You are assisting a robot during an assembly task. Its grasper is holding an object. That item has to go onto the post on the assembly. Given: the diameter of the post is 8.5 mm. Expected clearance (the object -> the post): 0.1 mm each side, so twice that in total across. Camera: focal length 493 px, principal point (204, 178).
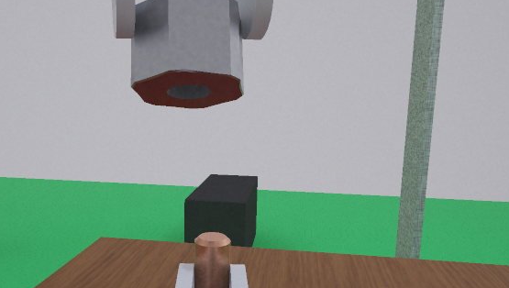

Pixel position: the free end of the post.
(212, 236)
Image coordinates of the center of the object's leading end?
(189, 92)
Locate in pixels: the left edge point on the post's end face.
(198, 236)
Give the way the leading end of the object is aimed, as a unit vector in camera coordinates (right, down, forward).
[0.02, 0.99, -0.16]
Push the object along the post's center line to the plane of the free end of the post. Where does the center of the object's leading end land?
(188, 251)
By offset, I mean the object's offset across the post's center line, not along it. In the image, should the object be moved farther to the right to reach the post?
Yes
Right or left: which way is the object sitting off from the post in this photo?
left
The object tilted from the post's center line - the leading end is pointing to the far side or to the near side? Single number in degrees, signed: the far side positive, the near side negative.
-22
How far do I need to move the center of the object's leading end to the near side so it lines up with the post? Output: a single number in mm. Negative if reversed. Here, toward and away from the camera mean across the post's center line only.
-10
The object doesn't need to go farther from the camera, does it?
Yes, it does.
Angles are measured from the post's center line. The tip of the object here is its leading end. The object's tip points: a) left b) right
b
